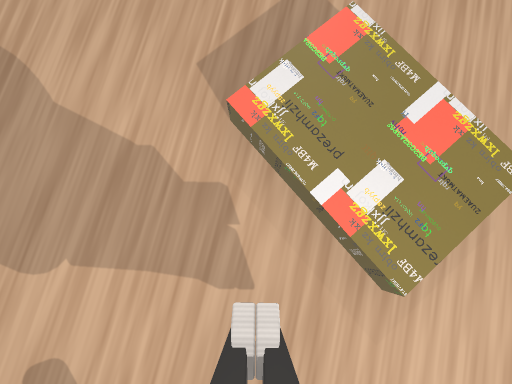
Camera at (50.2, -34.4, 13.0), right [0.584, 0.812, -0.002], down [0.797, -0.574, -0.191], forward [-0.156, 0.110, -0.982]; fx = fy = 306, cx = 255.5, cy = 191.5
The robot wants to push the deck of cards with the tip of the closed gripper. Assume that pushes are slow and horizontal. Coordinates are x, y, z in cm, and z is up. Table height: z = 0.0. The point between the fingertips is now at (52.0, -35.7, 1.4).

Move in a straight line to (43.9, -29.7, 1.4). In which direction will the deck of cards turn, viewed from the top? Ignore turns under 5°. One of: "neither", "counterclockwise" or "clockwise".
clockwise

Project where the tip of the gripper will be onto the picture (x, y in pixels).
(259, 61)

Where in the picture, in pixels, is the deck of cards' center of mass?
(367, 143)

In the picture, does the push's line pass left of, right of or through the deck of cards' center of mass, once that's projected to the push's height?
Left of it
